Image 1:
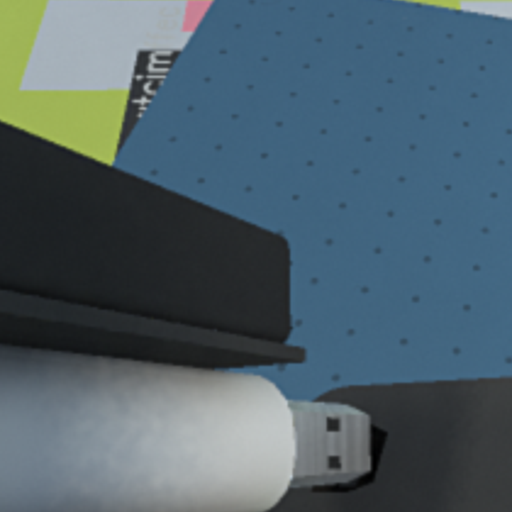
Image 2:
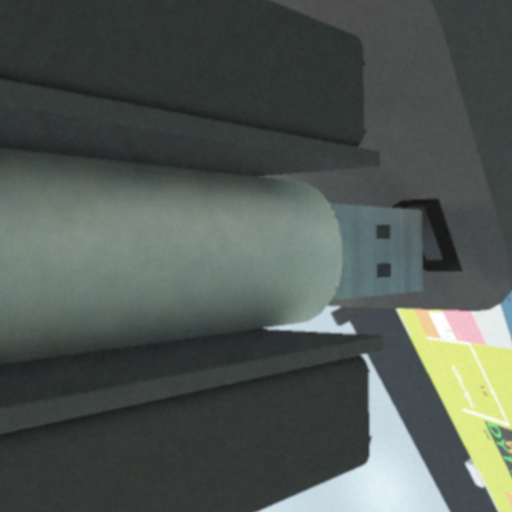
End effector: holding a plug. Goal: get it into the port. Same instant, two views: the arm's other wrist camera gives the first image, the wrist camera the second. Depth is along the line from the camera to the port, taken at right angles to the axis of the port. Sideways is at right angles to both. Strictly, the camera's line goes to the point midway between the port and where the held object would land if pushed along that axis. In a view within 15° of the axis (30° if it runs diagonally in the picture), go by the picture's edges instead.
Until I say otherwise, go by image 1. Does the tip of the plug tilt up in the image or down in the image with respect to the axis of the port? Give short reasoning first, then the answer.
Tip at (342, 443)
20 mm back along its center line: (165, 445)
If it were straight, that would be at (191, 325)
The difference has a component of 111.0 px down in the image
At about 13.69 px/mm, that's 111.0 / 13.69 = 8.1 mm
Its back end leans asin(8.1 / 20) = 24° that way, so its tip points up in the image
Answer: Up

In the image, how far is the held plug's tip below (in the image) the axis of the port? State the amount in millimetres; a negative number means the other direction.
-0.5

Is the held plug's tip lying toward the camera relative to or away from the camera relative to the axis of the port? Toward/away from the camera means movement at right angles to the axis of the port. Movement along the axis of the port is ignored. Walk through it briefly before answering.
Image 1: tip at (342, 443), port at (351, 456)
Image 2: tip at (394, 250), port at (420, 236)
Let g be the gap along the axis, d the offset away from image 1's camera, and s the offset downward in image 1
s ≈ -0.5 mm
In image 1 it looks 1.6 mm out along the axis: 0.7 g + 0.71 d = 1.6
In image 2 it looks 2.9 mm out along the axis: 0.72 g - 0.37 d - 0.59 s = 2.9
Solving: g = 3.2 mm, d = -0.9 mm
Answer: Toward
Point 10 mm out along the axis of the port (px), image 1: (291, 411)
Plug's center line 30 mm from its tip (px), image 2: (41, 255)
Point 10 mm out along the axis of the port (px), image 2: (358, 285)
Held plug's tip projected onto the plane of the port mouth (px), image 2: (413, 236)
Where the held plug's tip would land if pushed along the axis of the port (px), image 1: (359, 456)

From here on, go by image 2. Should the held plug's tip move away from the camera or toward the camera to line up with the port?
Toward
